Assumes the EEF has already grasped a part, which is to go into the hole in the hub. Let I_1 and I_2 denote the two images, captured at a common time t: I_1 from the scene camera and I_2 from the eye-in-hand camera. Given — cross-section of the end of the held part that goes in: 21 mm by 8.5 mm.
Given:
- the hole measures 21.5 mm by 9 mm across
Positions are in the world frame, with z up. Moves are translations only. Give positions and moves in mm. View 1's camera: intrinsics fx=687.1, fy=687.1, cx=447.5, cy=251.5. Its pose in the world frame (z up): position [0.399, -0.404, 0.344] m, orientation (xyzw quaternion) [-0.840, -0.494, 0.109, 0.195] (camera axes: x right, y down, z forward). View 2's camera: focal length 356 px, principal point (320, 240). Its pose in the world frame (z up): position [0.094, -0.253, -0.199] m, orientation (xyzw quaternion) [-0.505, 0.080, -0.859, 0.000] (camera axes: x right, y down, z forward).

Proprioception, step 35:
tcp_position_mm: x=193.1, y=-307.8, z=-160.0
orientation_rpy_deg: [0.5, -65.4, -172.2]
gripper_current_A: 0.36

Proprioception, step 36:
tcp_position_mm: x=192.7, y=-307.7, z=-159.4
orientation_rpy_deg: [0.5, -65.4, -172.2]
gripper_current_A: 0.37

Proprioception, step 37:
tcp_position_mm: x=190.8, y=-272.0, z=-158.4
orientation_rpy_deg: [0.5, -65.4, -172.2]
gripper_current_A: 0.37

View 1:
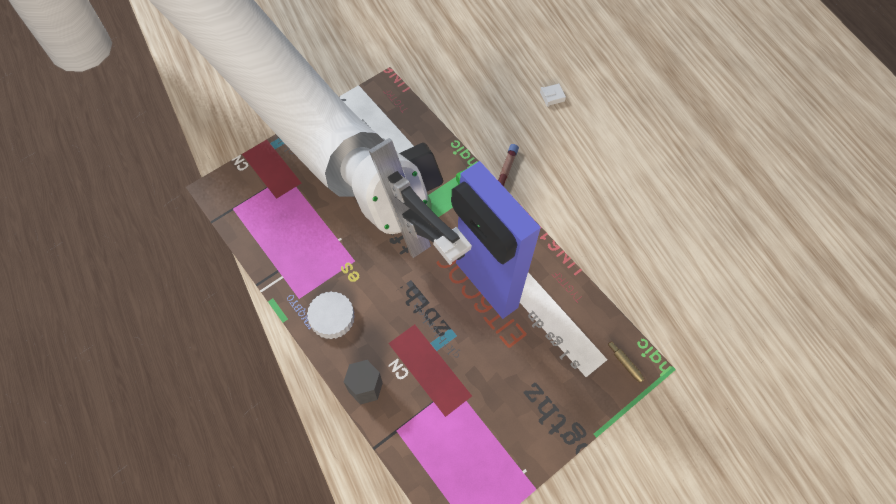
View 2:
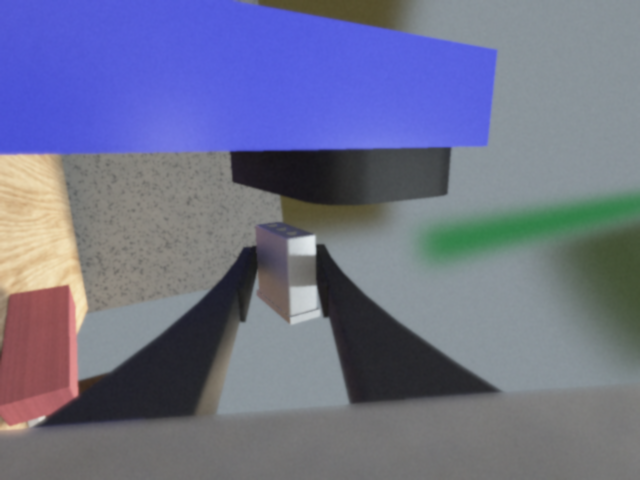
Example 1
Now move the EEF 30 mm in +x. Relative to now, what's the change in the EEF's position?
x=30.0, y=0.0, z=0.0

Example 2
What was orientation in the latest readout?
[0.5, -65.4, -172.2]
